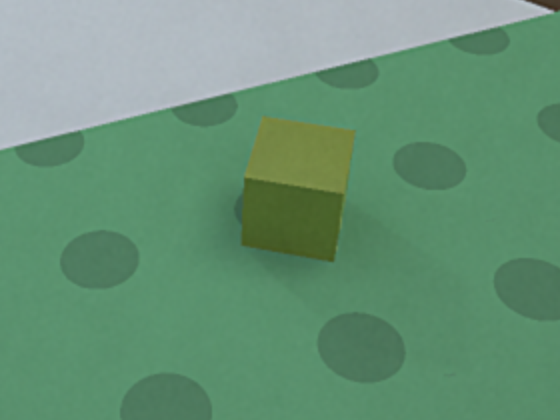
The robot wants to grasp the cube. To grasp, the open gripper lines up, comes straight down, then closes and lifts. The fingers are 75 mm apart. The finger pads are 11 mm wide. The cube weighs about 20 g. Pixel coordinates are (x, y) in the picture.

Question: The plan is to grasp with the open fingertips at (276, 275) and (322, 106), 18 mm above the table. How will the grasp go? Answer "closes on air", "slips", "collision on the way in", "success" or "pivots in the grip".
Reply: success
